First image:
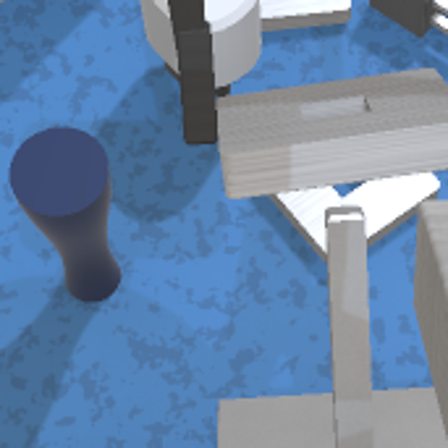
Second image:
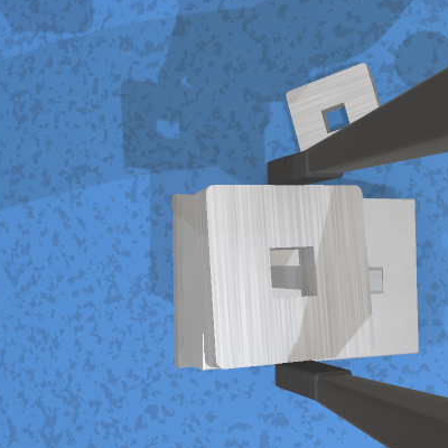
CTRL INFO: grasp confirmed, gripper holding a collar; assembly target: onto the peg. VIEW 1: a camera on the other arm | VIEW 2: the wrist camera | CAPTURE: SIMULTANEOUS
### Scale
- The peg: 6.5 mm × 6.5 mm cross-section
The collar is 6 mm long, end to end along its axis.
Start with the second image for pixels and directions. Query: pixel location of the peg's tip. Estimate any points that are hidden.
[373, 280]

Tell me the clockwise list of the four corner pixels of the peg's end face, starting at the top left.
[365, 270], [381, 270], [382, 290], [365, 291]

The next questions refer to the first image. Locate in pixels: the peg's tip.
[344, 210]

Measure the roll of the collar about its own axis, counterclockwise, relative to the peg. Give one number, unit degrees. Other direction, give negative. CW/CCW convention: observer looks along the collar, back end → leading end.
+1

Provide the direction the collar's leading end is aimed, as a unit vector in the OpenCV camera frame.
[0.14, 0.93, 0.33]

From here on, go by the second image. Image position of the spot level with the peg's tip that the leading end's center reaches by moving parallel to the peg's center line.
[238, 272]

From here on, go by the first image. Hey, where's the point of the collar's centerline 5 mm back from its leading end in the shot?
[335, 117]

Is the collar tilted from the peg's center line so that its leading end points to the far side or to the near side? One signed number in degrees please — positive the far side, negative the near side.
+1

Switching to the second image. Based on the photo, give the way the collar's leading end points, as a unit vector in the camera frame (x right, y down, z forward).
[-0.38, 0.12, 0.92]

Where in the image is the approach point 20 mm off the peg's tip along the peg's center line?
[426, 282]

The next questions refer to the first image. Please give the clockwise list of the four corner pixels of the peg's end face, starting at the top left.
[329, 207], [357, 205], [360, 213], [331, 215]

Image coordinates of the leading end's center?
[339, 150]

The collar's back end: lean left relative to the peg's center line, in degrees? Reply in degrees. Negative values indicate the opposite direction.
+4

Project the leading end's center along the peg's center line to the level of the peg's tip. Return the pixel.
[344, 281]

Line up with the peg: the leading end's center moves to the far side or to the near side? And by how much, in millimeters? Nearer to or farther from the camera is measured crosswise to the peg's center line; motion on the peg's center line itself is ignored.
36 mm to the far side

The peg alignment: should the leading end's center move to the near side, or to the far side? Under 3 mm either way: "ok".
Far side

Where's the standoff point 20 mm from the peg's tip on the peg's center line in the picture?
[340, 94]

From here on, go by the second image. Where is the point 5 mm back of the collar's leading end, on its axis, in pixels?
[290, 272]

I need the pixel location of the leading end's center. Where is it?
[278, 274]
